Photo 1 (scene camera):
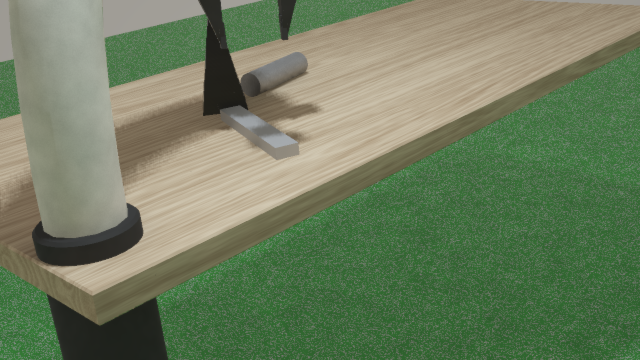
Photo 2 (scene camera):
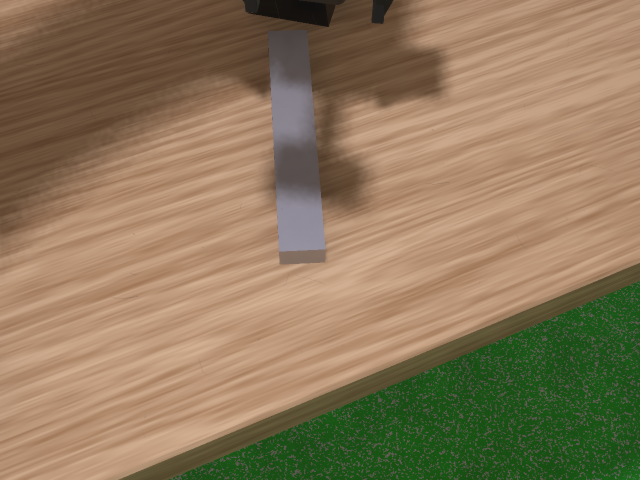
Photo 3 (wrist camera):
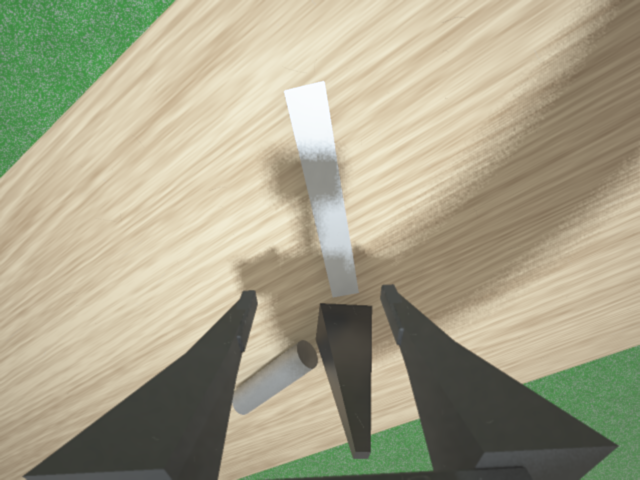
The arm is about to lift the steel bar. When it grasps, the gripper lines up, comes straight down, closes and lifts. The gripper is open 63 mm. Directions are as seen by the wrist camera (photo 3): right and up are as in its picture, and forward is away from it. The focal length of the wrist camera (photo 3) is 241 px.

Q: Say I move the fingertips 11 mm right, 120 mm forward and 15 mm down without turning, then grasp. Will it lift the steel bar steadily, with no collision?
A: No

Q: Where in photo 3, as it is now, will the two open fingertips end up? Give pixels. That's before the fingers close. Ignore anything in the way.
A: (299, 283) and (361, 281)

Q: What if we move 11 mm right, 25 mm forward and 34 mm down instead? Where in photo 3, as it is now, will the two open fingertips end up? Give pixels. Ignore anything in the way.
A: (285, 341) and (387, 337)

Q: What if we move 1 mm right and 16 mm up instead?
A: (258, 266) and (381, 261)

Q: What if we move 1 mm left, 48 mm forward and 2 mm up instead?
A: (273, 278) and (361, 275)

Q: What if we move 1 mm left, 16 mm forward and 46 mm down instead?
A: (262, 370) and (371, 365)

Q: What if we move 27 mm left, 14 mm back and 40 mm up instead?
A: (190, 215) and (329, 210)

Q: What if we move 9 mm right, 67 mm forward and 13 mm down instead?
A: (291, 293) and (371, 289)

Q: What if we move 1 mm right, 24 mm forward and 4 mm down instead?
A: (268, 293) and (371, 289)

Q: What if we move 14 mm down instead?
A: (257, 325) and (380, 320)
